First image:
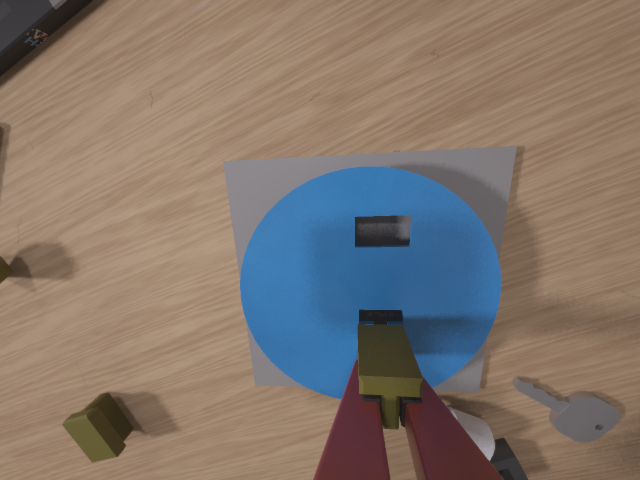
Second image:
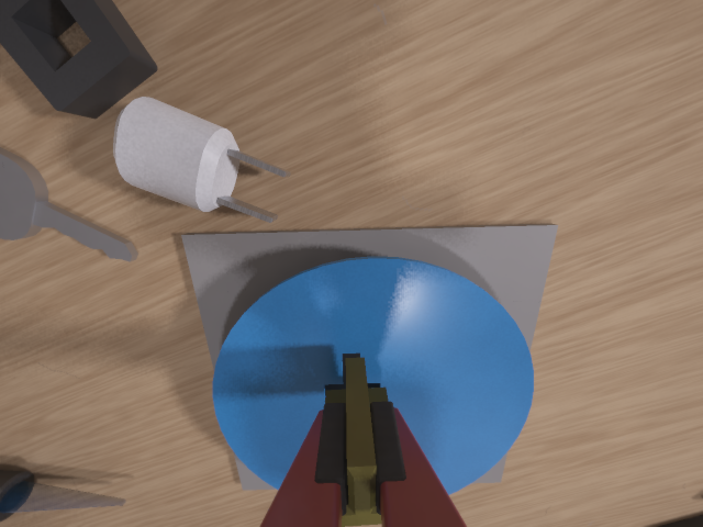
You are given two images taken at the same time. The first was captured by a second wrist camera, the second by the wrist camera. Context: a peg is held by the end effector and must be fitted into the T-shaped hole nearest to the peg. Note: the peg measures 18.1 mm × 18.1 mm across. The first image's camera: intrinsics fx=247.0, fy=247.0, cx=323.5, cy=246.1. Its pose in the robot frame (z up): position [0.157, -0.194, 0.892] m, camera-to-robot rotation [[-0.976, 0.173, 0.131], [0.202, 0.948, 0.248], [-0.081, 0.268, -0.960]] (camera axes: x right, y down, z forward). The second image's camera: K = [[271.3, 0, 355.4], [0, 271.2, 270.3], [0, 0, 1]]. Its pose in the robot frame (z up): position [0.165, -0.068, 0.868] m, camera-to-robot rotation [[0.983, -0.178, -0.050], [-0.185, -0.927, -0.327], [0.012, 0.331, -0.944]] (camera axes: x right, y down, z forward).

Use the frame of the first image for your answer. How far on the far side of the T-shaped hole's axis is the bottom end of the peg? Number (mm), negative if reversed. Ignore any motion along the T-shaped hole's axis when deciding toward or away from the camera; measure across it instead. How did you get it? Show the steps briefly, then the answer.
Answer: The first image: tip at (379, 342), T-shaped hole at (380, 329)
The second image: tip at (355, 378), T-shaped hole at (351, 377)
Let g be the gap along the axis, d the offset away from the first image's camera, and s the offset to the right in the first image
s ≈ -1.9 mm
In the first image it looks 5.2 mm out along the axis: 0.57 g + 0.82 d + 0.01 s = 5.2
In the second image it looks 0.3 mm out along the axis: 0.65 g - 0.74 d + 0.18 s = 0.3
Solving: g = 4.6 mm, d = 3.2 mm
Answer: 3.2
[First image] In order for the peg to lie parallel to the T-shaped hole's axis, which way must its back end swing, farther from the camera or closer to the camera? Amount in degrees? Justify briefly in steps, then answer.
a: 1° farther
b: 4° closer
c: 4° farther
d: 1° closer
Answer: If it were straight, the peg would be seen about 37° from end-on
It's seen about 33° from end-on
Its back end leans 37 - 33 = 4° closer to the camera, so its tip points farther from the camera
Answer: c
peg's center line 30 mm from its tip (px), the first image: (389, 401)
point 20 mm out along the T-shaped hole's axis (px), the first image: (388, 362)
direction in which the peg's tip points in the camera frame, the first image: [0.11, -0.21, 0.97]
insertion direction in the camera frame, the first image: [0.08, -0.27, 0.96]
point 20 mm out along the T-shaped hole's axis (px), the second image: (351, 433)
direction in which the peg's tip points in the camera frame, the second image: [-0.04, -0.39, 0.92]
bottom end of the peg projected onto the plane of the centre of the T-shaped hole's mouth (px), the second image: (355, 368)
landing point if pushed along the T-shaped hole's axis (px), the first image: (377, 336)
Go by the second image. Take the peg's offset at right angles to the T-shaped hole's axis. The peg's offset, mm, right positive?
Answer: 1.2 mm
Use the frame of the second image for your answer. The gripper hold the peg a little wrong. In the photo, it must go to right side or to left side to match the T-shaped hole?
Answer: Left side
